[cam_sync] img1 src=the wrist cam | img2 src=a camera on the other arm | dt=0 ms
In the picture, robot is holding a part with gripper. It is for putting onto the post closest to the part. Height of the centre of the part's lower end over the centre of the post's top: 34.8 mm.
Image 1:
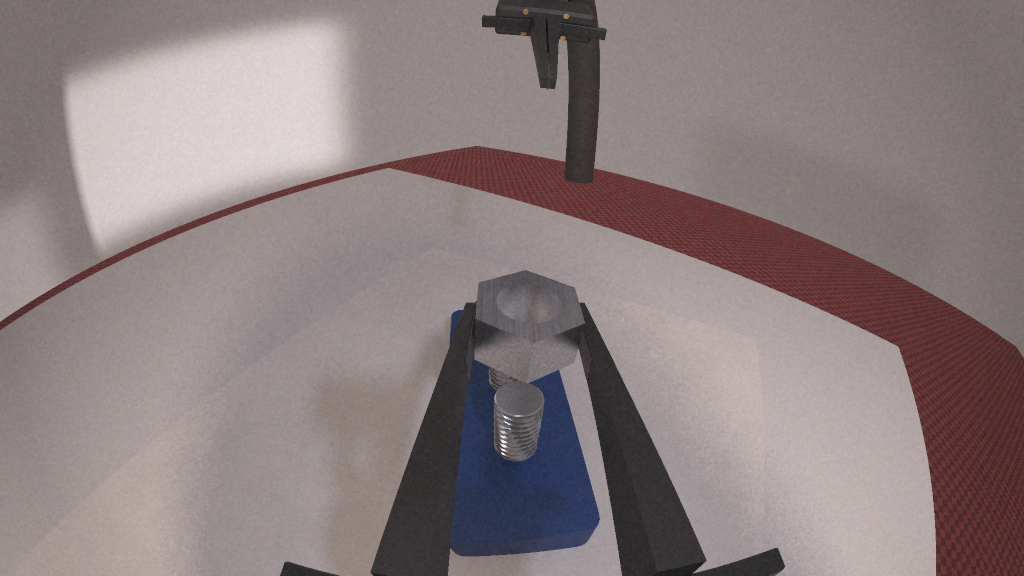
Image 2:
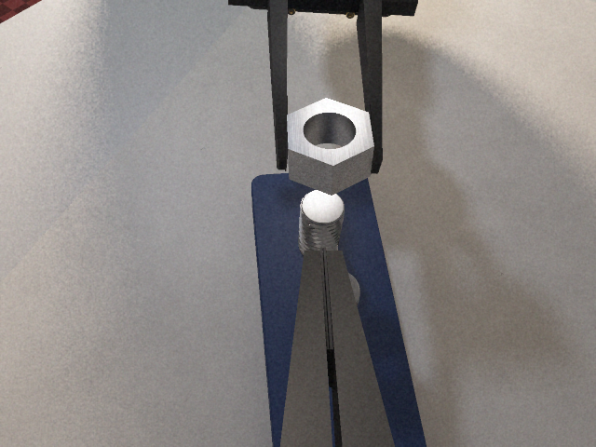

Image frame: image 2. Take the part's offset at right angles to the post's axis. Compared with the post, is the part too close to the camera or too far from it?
Too far

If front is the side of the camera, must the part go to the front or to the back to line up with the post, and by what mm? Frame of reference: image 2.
To the front, 1.4 mm.

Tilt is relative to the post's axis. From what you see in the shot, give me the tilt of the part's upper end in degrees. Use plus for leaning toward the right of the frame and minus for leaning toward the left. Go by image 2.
-3°

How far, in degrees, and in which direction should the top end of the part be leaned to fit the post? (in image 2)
3° to the right

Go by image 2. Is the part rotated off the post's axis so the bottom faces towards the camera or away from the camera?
Towards

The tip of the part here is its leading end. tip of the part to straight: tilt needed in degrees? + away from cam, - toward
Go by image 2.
+3°
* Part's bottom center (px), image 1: (523,342)
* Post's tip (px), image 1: (519,397)
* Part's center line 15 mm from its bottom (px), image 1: (527,313)
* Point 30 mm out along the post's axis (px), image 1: (523,349)
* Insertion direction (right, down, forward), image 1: [-0.04, 0.86, 0.51]
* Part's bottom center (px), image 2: (328,161)
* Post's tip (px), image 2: (322,205)
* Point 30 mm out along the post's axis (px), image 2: (327,169)
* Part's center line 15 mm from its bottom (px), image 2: (329,138)
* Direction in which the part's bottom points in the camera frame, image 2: [0.00, 0.61, 0.79]
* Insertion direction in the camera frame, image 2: [-0.04, 0.56, 0.83]
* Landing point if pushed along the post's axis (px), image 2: (322,203)
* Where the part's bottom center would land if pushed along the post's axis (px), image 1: (519,399)
